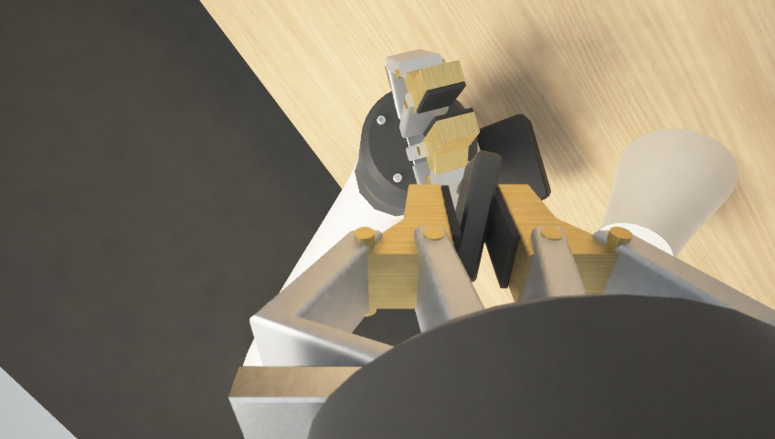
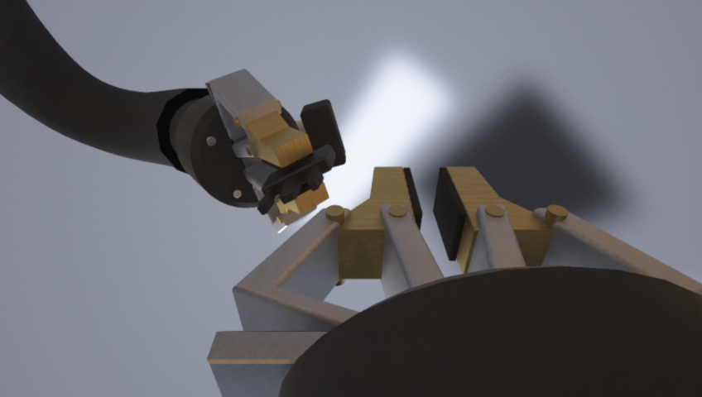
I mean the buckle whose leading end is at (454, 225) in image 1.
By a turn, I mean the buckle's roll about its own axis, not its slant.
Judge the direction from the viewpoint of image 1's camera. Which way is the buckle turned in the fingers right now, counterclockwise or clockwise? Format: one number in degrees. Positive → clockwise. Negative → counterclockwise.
14
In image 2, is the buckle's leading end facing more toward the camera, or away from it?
Toward
